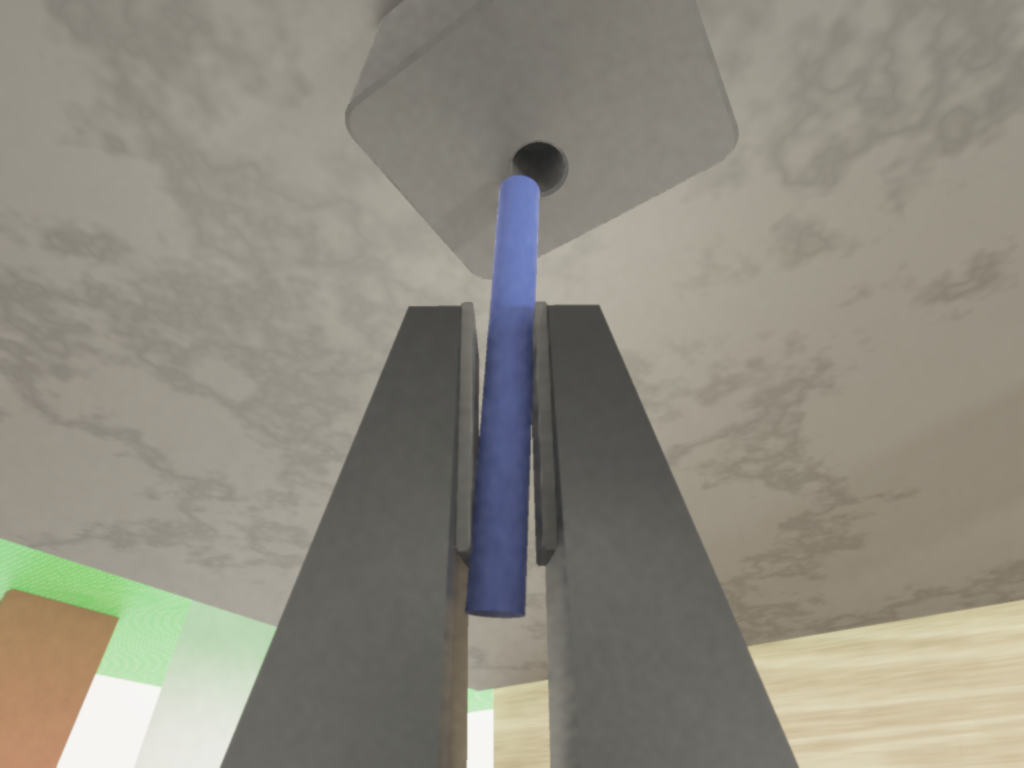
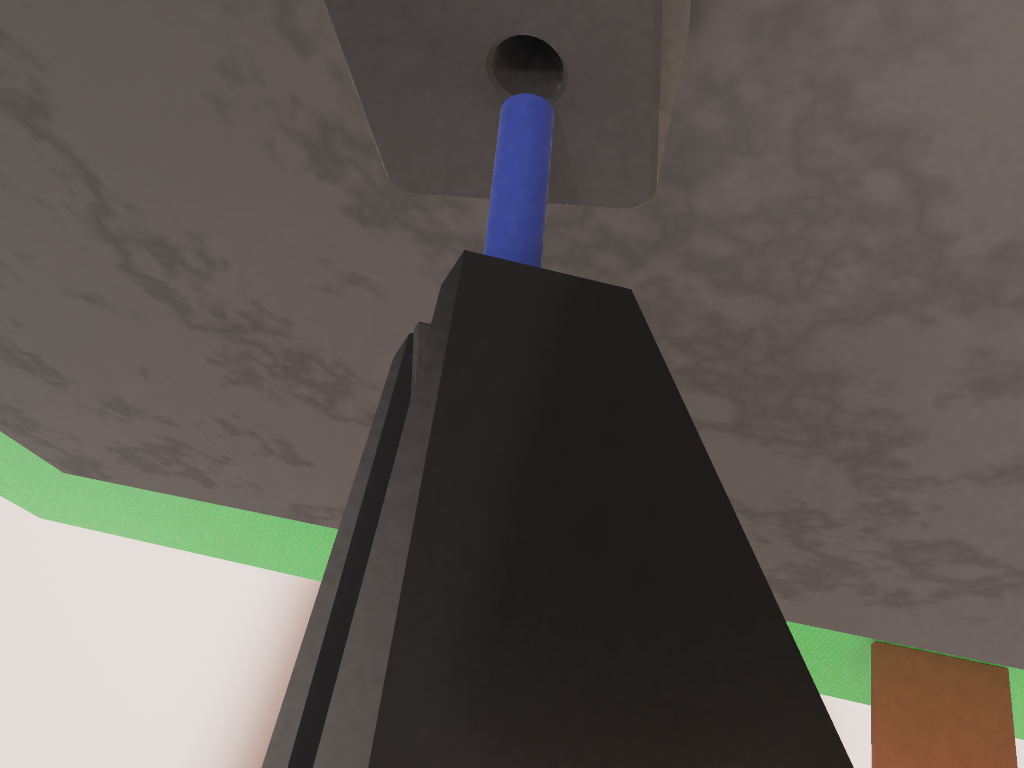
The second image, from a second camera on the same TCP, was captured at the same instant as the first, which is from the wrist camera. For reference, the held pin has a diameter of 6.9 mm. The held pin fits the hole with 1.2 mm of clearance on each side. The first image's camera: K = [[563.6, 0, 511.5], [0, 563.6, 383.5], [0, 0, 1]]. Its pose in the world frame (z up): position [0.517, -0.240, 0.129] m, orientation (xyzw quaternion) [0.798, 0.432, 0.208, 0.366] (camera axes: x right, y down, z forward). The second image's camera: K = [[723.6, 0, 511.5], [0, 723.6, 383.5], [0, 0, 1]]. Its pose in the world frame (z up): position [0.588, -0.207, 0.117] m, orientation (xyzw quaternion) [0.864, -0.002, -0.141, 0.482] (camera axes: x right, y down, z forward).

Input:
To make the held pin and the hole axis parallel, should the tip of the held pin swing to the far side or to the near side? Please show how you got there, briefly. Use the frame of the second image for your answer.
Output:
If it were straight, the held pin would be seen about 41° from end-on
It's seen about 47° from end-on
Its tail end leans 47 - 41 = 6° to the far side, so its tip points to the near side
So: Far side
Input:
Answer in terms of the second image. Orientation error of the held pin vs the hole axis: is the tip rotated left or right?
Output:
Left
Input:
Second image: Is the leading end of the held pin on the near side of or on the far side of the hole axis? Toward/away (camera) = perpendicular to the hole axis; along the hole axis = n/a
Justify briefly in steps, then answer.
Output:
The second image: tip at (527, 113), hole at (526, 72)
The first image: tip at (519, 191), hole at (537, 170)
Let g be the gap along the axis, d the offset away from the second image's camera, and s the offset to the right in the second image
s ≈ 1.9 mm
In the second image it looks 4.5 mm out along the axis: 0.61 g + 0.79 d - 0.01 s = 4.5
In the first image it looks -3.5 mm across the axis (right is positive): -1.0 d + 0.03 s = -3.5
Solving: g = 2.8 mm, d = 3.6 mm
So: Far side
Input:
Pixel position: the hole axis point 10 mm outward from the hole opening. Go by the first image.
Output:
(540, 202)
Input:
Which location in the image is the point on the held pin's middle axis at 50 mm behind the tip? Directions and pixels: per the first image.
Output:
(503, 468)
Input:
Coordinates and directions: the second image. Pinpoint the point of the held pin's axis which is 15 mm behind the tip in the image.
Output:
(517, 210)
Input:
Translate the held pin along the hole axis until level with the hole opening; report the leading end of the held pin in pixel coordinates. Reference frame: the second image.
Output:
(532, 100)
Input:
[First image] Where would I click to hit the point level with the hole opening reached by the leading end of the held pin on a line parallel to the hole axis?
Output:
(518, 183)
